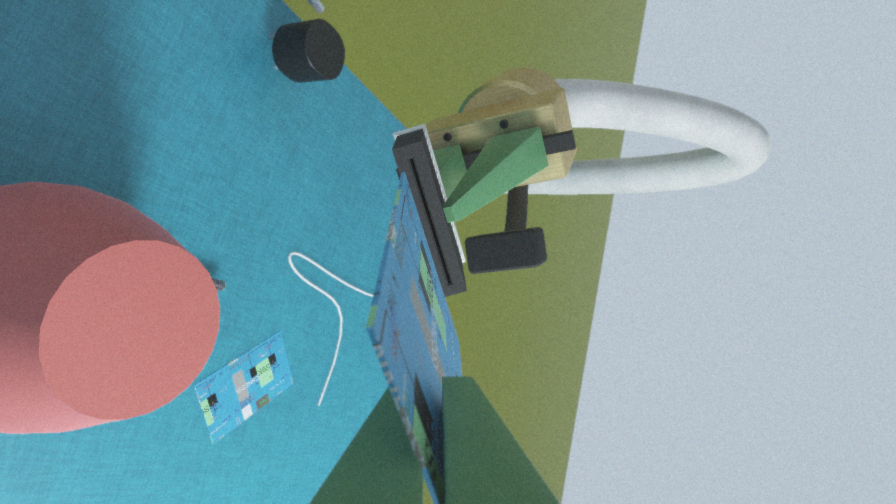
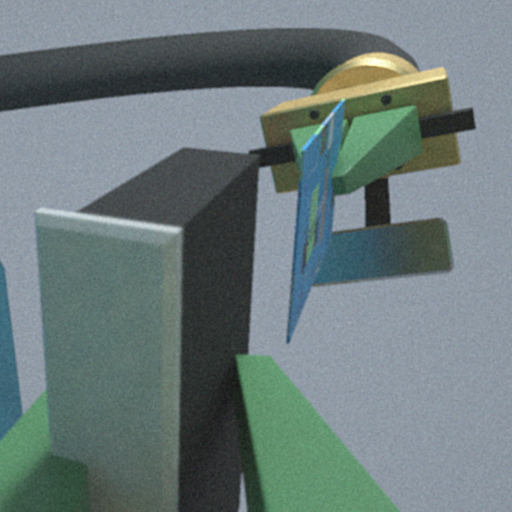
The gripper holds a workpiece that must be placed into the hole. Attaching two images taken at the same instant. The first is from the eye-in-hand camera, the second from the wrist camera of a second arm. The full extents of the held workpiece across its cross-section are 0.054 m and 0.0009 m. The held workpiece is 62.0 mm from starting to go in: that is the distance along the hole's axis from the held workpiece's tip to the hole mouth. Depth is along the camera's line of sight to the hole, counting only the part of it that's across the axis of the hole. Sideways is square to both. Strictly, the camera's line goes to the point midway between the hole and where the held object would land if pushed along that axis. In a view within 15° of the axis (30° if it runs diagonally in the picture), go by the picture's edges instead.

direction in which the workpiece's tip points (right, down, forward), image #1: [-0.04, -0.34, 0.94]
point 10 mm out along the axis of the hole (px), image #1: (431, 231)
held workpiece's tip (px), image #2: (294, 252)
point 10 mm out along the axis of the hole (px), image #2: (231, 315)
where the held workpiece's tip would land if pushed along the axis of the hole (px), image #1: (430, 204)
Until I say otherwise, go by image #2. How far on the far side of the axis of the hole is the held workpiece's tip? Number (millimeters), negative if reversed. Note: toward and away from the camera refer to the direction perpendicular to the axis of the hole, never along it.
6
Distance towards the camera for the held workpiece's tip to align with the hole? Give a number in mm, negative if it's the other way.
6
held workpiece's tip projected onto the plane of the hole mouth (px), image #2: (224, 385)
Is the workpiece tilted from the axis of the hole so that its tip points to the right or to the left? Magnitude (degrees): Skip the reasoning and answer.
0°
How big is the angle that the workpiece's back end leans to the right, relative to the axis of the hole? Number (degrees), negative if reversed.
0
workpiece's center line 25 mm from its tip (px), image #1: (432, 300)
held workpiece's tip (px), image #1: (431, 261)
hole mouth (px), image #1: (431, 223)
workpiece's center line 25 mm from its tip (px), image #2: (310, 221)
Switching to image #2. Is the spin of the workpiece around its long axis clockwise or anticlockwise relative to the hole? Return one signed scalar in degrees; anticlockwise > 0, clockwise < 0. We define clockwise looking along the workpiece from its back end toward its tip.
0
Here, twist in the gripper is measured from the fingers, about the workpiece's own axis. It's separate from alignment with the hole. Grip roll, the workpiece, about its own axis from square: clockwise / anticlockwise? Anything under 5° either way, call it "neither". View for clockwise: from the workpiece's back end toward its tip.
anticlockwise
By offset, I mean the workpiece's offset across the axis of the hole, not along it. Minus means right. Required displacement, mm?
5 mm
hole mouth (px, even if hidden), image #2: (214, 342)
